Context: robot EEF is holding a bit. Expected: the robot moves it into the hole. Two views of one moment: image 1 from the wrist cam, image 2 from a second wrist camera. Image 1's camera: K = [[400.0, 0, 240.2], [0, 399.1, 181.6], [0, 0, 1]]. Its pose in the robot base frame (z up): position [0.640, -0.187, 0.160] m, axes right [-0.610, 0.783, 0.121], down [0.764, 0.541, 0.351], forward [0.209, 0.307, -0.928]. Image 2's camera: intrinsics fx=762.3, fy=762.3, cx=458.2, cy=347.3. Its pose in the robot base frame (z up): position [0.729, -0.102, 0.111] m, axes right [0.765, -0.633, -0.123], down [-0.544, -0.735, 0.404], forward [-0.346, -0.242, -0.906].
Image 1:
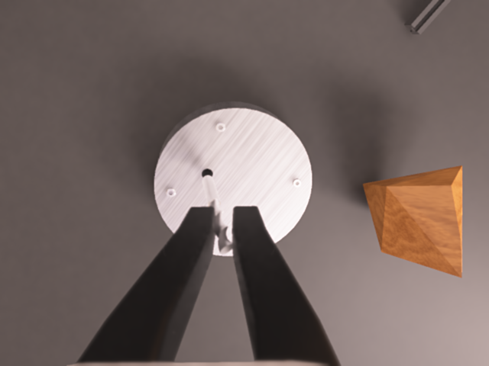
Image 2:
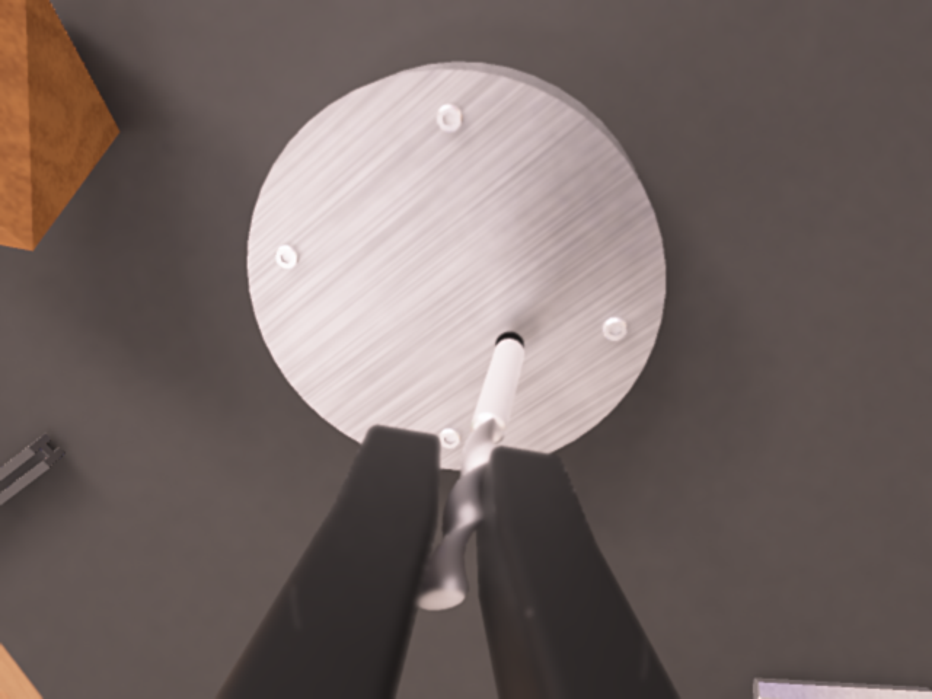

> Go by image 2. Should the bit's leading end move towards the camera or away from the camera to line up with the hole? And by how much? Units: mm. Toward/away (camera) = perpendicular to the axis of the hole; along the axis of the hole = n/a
Away, 1 mm
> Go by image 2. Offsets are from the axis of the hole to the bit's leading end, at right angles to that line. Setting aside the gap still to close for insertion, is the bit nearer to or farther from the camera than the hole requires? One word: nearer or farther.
nearer
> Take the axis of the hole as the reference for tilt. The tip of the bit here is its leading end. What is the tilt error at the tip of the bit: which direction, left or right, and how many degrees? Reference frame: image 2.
Right, 3°
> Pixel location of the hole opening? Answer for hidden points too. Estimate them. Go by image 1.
(207, 174)
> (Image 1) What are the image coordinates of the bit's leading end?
(207, 180)
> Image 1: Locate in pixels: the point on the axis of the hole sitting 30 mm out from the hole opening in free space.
(210, 198)
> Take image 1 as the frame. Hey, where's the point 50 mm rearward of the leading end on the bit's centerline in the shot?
(221, 228)
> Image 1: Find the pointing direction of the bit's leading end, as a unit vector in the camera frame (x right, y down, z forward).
[-0.17, -0.34, 0.92]
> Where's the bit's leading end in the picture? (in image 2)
(510, 351)
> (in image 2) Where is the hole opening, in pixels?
(509, 344)
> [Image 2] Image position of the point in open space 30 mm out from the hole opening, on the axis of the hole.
(497, 423)
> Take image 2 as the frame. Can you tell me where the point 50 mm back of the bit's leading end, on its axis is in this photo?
(464, 516)
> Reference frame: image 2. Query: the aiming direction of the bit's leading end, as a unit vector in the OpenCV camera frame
[0.17, -0.40, 0.90]
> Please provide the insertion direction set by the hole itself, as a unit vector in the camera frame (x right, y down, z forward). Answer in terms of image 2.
[0.12, -0.40, 0.91]
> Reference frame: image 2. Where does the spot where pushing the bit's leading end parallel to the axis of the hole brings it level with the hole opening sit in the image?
(511, 339)
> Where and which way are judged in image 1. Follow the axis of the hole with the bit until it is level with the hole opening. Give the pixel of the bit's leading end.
(207, 176)
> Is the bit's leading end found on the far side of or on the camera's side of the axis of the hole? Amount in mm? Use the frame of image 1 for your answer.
Far side, 1 mm
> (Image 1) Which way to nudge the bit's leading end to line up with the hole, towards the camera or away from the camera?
Towards
